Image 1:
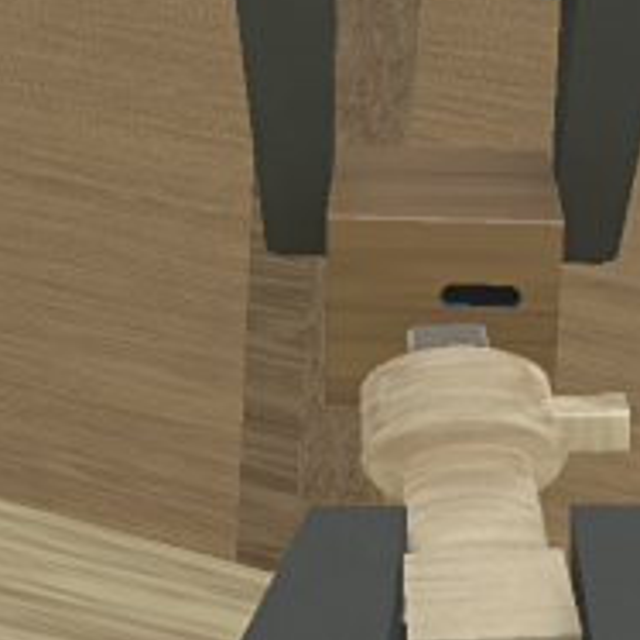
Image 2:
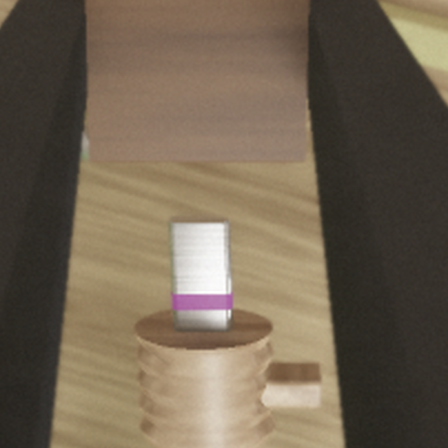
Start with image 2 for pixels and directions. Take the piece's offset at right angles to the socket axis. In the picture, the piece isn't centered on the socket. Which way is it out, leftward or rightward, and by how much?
Leftward, 3 mm
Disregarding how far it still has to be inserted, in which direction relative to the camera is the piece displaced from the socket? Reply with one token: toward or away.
toward
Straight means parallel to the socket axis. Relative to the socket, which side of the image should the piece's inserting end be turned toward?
Right
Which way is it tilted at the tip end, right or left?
left
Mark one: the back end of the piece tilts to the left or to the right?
right
